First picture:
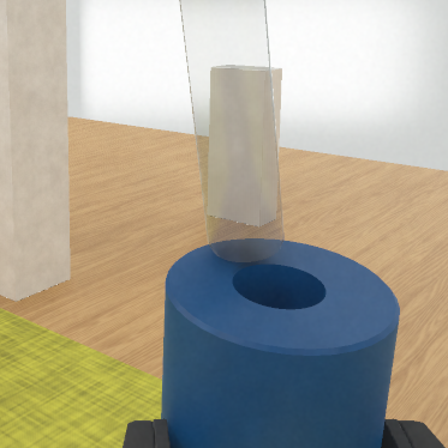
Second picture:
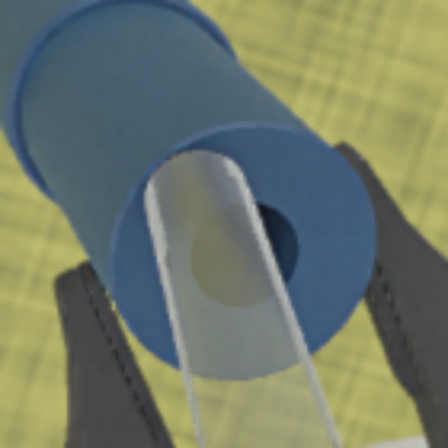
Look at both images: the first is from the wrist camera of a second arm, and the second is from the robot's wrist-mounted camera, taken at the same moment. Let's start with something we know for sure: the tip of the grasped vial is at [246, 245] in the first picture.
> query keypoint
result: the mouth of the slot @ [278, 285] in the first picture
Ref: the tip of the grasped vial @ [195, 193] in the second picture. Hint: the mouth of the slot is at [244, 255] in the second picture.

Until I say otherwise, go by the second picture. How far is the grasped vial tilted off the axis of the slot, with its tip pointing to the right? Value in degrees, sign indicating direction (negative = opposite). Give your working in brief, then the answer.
Tip at [195, 193]
30 mm back along its center line: [247, 371]
If it were straight, that would be at [308, 335]
The difference has a component of 58.2 px to the left
At about 14.72 px/mm, that's 58.2 / 14.72 = 4.0 mm
Its back end leans asin(4.0 / 30) = 8° that way, so its tip points to the right
=> 8

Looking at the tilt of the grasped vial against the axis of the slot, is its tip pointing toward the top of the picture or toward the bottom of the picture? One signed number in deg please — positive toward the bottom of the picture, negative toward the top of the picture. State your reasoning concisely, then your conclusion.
Tip at [195, 193]
30 mm back along its center line: [247, 371]
If it were straight, that would be at [308, 335]
The difference has a component of 34.9 px toward the bottom of the picture
At about 14.04 px/mm, that's 34.9 / 14.04 = 2.5 mm
Its back end leans asin(2.5 / 30) = 5° that way, so its tip points toward the top of the picture
=> -5

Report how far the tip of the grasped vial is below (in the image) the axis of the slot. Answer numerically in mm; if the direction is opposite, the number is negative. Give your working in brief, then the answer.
Tip at [195, 193], slot at [244, 255]
Gap along the axis ≈ 1.0 mm
Pushed straight in, it lands at [192, 190]
Its miss has a component of 67.5 px toward the top of the picture
Scale that way ≈ 11.49 px/mm
Offset = 67.5 / 11.49 = 5.9 mm
=> -5.9
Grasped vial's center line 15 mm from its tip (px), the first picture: [233, 118]
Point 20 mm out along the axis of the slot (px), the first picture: [294, 95]
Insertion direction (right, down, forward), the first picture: [0.00, 0.96, 0.29]
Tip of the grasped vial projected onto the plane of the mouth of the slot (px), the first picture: [245, 253]

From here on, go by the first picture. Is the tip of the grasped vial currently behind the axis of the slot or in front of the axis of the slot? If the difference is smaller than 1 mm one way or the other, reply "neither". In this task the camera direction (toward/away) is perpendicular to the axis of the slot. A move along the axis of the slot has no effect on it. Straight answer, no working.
Behind

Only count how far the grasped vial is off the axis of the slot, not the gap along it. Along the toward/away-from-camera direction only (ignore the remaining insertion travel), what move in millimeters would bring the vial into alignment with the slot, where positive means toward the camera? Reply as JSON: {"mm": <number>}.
{"mm": 6.5}
